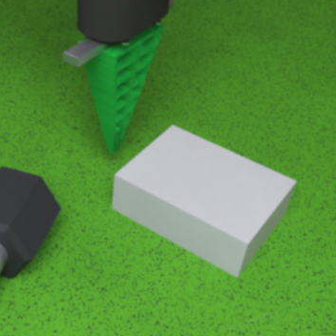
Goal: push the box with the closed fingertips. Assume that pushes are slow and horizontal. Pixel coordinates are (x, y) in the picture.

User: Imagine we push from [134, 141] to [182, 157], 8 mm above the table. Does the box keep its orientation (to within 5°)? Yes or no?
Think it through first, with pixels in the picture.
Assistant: In the picture, it goes mostly right.
The center of mass is at [202, 195]. Projected to the push's height, it's at [200, 202].
The push's line passes above the center of mass.
Pushing right, above the center of mass, turns it clockwise.
Answer: No
